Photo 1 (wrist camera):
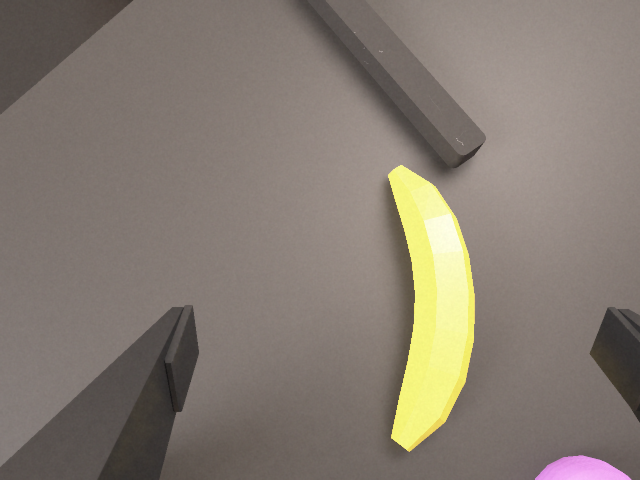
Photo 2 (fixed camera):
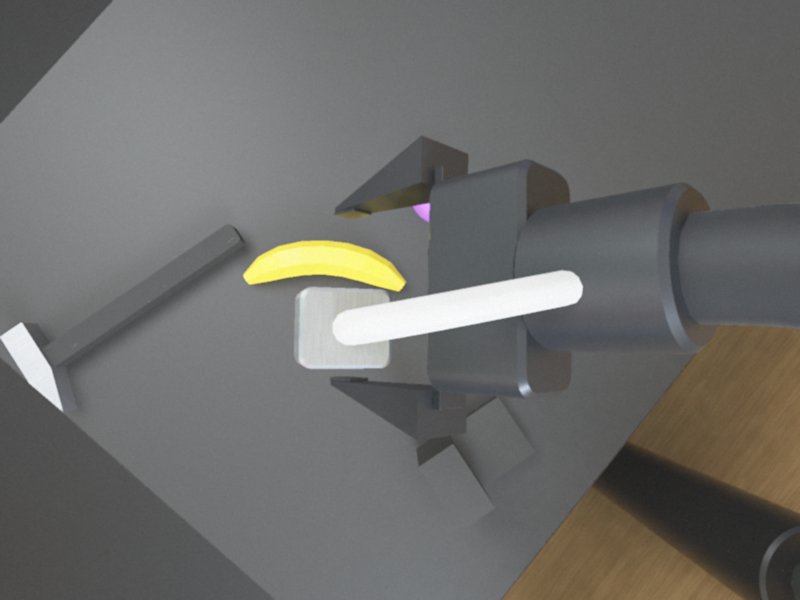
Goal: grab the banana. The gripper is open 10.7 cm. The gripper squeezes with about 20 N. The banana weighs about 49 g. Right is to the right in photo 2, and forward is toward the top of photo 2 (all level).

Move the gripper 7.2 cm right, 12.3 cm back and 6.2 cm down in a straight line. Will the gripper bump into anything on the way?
Yes
